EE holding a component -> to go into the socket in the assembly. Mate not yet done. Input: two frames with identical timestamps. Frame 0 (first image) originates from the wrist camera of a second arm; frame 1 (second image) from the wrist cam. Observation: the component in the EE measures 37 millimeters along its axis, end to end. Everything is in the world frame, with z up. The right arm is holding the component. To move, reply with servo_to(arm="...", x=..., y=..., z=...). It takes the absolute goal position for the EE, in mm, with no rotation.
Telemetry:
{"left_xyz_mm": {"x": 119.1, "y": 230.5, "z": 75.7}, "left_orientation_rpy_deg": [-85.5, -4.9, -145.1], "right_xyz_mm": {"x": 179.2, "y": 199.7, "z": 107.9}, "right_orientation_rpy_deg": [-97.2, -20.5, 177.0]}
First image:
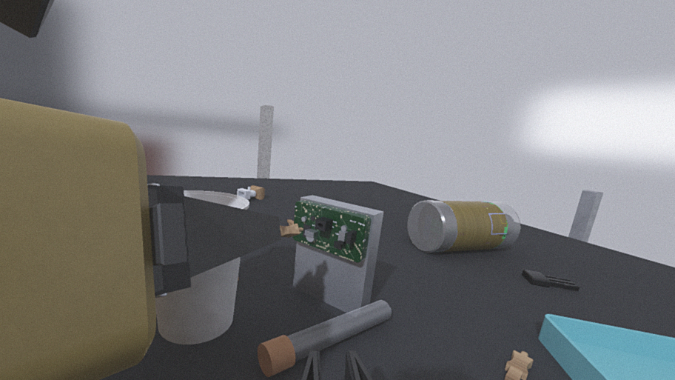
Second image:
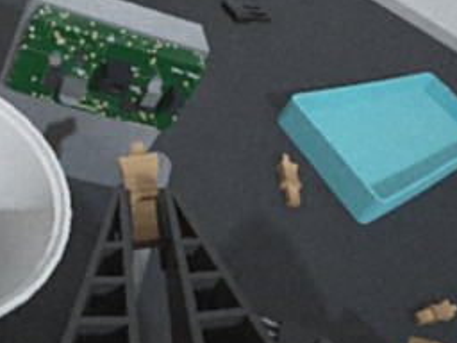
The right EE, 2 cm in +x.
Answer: servo_to(arm="right", x=199.2, y=199.7, z=107.9)
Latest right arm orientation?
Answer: [-97.2, -20.5, 177.0]
